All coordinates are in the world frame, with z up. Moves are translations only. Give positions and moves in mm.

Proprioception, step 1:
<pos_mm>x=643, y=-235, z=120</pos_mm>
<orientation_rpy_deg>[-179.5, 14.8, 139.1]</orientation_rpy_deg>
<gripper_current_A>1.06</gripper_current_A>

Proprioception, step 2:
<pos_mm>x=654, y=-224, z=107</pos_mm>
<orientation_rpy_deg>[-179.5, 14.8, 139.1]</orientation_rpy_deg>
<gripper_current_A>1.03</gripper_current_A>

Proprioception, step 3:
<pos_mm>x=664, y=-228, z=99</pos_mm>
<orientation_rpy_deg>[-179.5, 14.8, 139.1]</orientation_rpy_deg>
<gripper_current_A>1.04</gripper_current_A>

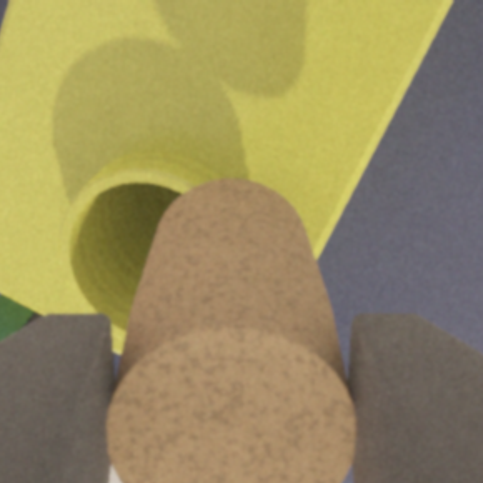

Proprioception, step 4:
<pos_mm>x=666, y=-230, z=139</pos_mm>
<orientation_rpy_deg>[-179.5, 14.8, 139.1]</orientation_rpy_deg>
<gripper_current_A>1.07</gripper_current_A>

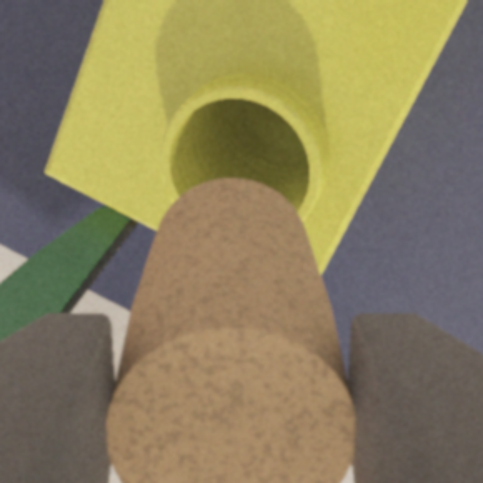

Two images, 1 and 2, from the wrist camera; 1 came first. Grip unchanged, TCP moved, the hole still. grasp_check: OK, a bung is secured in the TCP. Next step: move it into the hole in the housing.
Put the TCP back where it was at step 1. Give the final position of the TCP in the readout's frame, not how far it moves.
x=643, y=-235, z=120
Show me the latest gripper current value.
1.07 A
